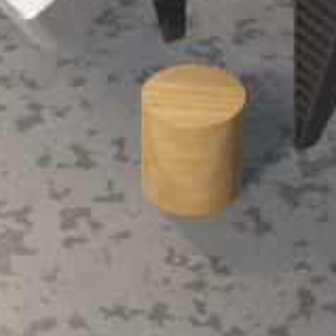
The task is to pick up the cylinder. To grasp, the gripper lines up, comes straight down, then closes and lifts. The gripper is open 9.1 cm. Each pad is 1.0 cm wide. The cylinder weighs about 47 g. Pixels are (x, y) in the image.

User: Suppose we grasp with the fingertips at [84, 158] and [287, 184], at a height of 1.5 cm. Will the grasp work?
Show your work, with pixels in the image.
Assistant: Way in: clear.
The fingers overlap it by 3.5 cm from their tips.
Width at the pads: 4.2 cm
Once gripped, the pads press on it about 15° from head-on.
Weight: about 47 g
Center of mass: [192, 140], 1.0 cm horizontally from the middle of where it's gripped
The pads can hold that.
Answer: Yes
